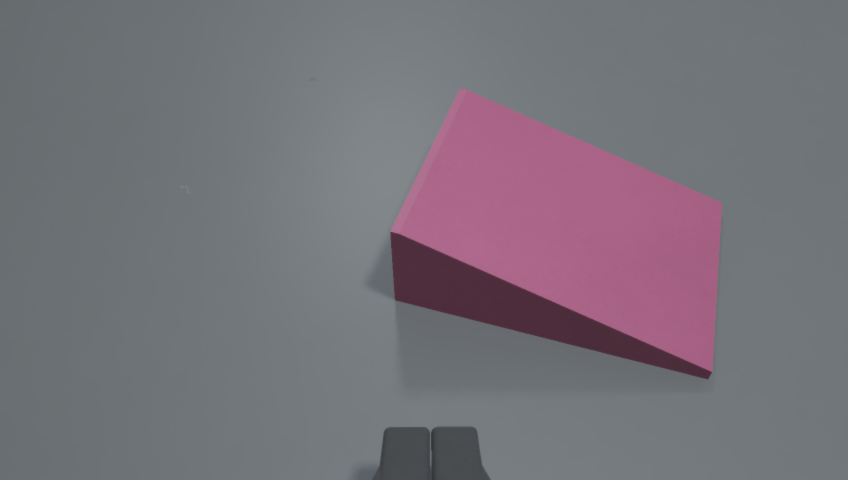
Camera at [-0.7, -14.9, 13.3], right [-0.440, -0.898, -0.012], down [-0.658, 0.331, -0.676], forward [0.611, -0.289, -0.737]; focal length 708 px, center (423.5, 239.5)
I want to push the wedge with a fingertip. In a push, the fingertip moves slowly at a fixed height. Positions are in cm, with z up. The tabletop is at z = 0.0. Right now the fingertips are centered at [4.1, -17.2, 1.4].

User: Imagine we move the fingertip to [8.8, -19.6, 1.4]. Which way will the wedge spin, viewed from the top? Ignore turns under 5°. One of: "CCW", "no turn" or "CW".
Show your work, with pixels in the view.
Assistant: The push goes from [430, 479] to [429, 251].
In the view, it goes mostly up.
The center of mass is at [532, 222]. Projected to the push's height, it's at [534, 206].
The push's line passes left of the center of mass.
Pushing up, left of the center of mass, turns it clockwise.
Answer: CW
